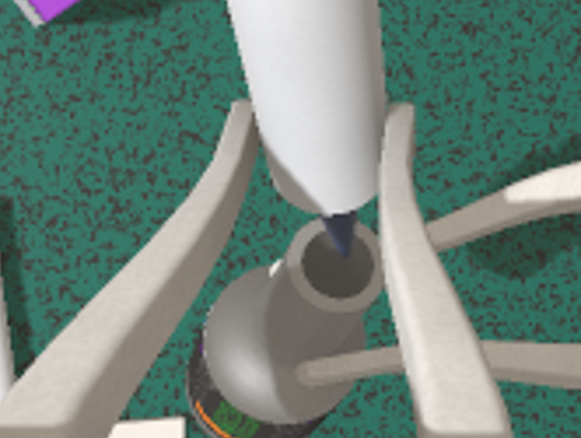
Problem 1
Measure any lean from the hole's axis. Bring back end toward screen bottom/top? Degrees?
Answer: Toward screen bottom, 3°
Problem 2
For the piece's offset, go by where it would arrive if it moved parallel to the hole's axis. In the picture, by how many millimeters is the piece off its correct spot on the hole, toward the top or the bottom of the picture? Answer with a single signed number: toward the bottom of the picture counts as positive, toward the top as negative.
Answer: -1.3 mm
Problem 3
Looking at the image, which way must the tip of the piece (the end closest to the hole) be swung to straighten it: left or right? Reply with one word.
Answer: left
